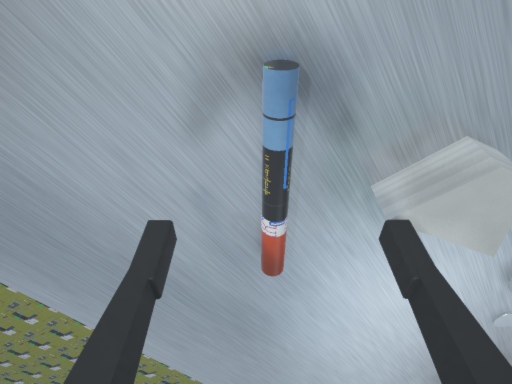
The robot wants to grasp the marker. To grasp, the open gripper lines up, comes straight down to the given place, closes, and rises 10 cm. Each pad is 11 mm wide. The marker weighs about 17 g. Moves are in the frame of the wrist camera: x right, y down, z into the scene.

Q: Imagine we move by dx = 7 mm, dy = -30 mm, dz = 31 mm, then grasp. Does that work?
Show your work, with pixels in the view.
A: Open fingertips: (201, 169) and (370, 169)
Their height above the table: 7 mm
Way in: clear.
The fingers overlap it by 9 mm from their tips.
Width at the pads: 15 mm
Once gripped, the pads press on it head-on.
Weight: about 17 g
Center of mass: (275, 191), 15 mm horizontally from the middle of where it's gripped
The pads can hold that.
Answer: Yes
